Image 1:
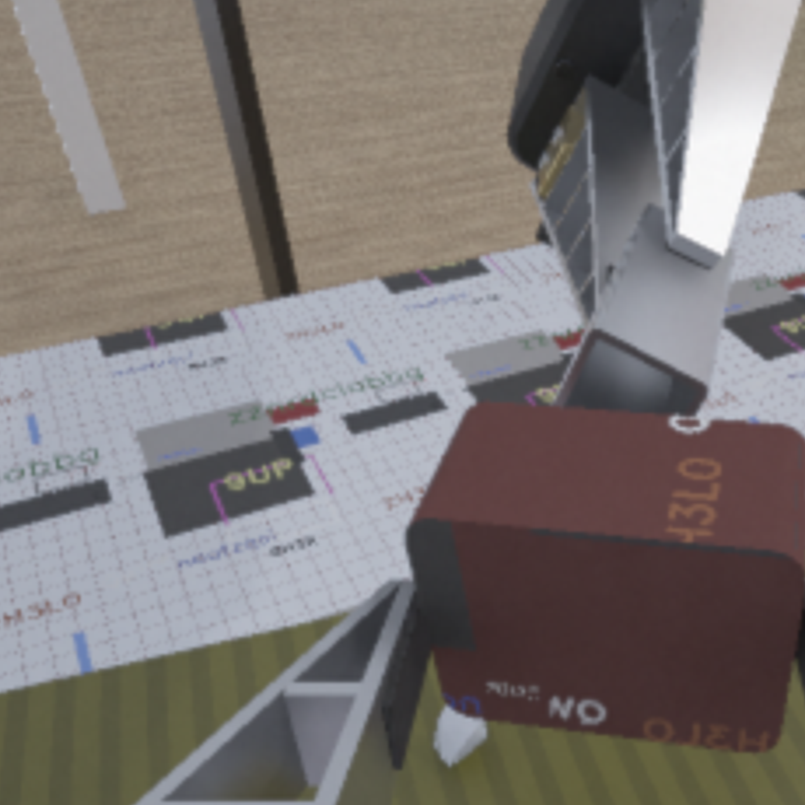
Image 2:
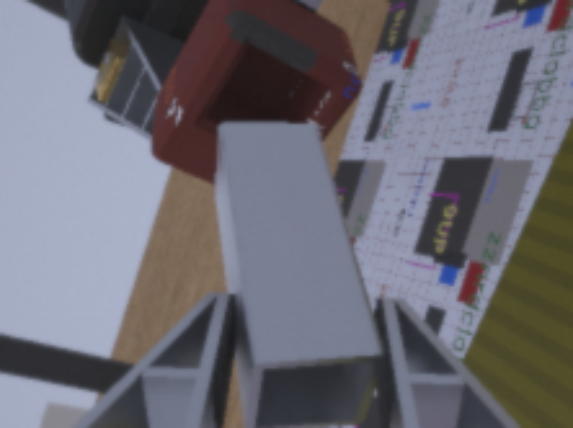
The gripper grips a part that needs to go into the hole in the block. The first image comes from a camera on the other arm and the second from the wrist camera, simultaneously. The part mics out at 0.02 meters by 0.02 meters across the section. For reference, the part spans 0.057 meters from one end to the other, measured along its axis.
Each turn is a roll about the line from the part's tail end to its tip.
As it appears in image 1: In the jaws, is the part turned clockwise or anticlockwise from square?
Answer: Anticlockwise
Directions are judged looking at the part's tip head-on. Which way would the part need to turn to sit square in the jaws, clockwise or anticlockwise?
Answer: Clockwise
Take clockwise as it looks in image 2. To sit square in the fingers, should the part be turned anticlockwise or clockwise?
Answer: Anticlockwise
